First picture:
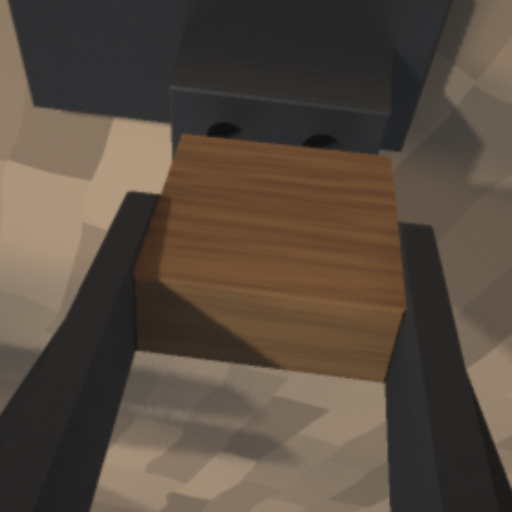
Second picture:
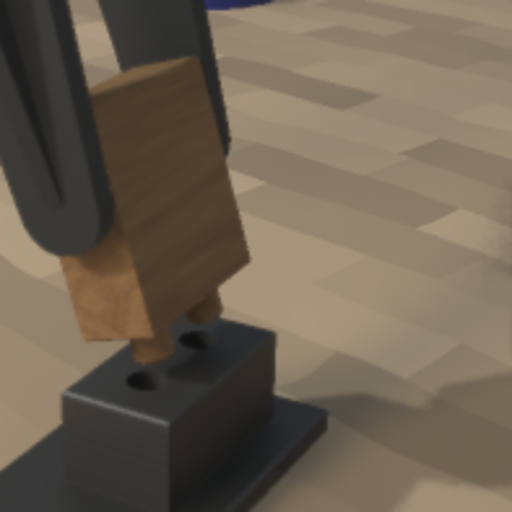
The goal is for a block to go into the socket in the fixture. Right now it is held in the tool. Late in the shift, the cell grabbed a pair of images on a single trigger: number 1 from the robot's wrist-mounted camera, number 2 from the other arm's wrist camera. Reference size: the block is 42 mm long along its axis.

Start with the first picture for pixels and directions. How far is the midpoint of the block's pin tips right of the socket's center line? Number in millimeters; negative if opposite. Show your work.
Leading end at [283, 159], socket at [273, 142]
Gap along the axis ≈ 3.2 mm
Pushed straight in, it lands at [285, 145]
Its miss has a component of 12.0 px right
Scale that way ≈ 5.83 px/mm
Offset = 12.0 / 5.83 = 2.1 mm
Answer: 2.1

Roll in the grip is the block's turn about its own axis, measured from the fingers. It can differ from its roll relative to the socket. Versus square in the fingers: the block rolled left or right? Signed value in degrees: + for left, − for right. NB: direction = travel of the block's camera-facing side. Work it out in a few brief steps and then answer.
Across its leading end, its midline runs from [217, 151] to [351, 166]
Square in the fingers, that would run from [217, 151] to [351, 166]
So it's rolled about 0°
Answer: 0

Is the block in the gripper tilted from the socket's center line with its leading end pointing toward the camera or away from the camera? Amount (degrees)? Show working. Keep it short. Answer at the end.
If it were straight, the block would be seen about 48° from end-on
It's seen about 31° from end-on
Its tail end leans 48 - 31 = 17° toward the camera, so its leading end points away from the camera
Answer: away, 17°
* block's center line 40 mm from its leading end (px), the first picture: [264, 319]
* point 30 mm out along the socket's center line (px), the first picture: [253, 289]
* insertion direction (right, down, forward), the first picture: [0.14, -0.81, 0.56]
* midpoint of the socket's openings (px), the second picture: [173, 359]
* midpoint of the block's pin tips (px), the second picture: [181, 337]
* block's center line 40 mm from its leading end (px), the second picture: [116, 101]
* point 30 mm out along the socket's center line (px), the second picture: [173, 186]
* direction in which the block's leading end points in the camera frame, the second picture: [0.26, 0.94, 0.24]
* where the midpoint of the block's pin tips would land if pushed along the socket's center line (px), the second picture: [181, 354]
